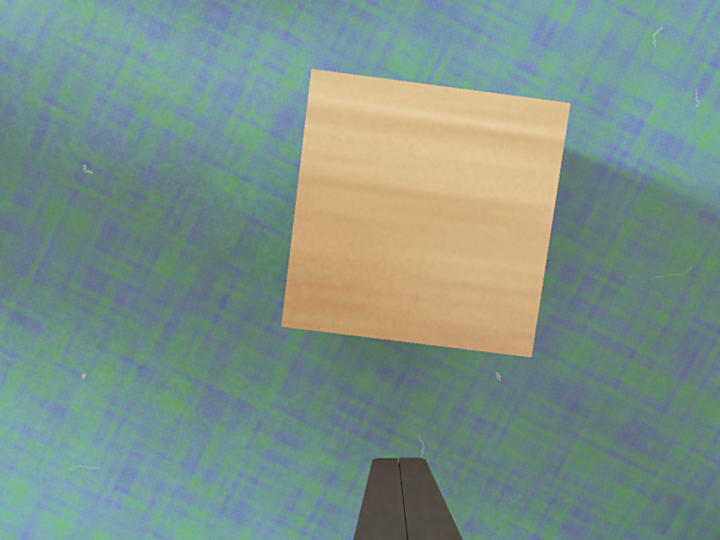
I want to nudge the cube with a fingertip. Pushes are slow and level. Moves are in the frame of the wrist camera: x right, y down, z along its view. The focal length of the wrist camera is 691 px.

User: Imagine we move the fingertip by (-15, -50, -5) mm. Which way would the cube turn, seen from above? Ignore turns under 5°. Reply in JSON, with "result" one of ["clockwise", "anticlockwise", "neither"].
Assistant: {"result": "clockwise"}
